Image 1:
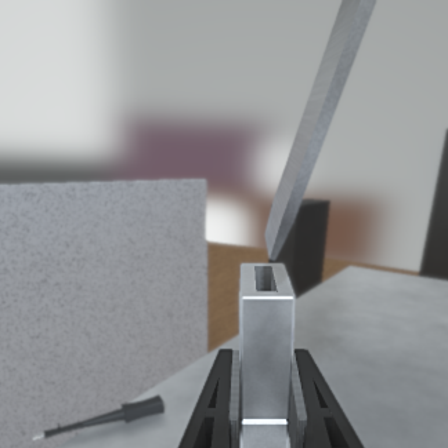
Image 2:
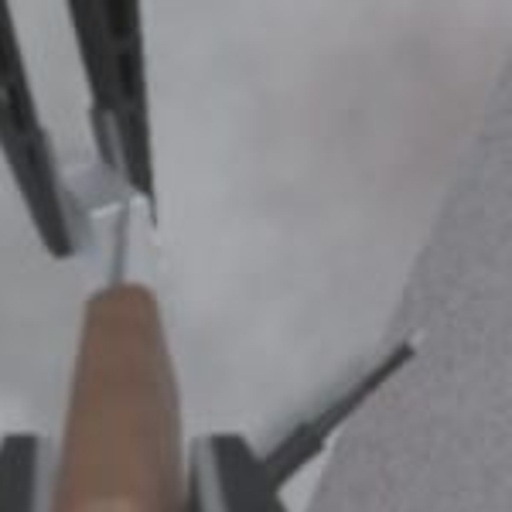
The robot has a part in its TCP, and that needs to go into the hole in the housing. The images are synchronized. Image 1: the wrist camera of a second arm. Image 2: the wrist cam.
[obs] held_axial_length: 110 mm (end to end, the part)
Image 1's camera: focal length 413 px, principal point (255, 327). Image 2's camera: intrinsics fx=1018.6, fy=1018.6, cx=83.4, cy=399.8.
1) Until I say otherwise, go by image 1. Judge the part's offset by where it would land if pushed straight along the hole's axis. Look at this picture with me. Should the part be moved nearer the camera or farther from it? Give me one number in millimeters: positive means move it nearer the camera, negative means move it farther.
-9.3 mm
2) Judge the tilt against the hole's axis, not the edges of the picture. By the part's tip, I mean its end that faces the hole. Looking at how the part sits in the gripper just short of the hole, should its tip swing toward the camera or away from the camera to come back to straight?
Its tip should swing 3.8° toward the camera.
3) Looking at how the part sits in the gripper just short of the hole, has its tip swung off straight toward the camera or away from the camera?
Its tip has swung 3.8° away from the camera.
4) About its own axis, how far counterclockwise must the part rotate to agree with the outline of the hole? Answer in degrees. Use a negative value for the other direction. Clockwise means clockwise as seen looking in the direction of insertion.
-1.6
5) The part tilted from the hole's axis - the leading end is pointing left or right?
Left
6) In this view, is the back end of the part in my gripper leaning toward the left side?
No
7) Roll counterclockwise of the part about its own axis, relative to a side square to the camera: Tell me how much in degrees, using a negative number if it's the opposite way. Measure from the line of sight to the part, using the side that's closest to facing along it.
+9.0
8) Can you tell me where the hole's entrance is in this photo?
(264, 277)
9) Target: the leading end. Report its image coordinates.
(269, 246)
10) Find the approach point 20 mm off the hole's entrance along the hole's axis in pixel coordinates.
(266, 191)
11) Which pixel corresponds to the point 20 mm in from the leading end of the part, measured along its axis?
(303, 150)
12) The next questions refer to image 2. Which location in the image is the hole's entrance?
(134, 275)
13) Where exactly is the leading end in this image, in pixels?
(138, 247)
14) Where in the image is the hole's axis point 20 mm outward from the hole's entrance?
(167, 310)
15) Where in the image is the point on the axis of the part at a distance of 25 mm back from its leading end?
(136, 293)
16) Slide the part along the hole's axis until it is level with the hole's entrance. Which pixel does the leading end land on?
(123, 233)
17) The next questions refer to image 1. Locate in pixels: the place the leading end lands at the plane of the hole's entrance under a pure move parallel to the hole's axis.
(268, 289)
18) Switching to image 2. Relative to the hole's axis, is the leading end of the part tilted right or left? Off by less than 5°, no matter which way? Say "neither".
Right
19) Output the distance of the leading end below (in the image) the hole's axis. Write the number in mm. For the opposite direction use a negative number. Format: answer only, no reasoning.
-9.0
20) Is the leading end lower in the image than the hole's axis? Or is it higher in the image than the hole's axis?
Higher
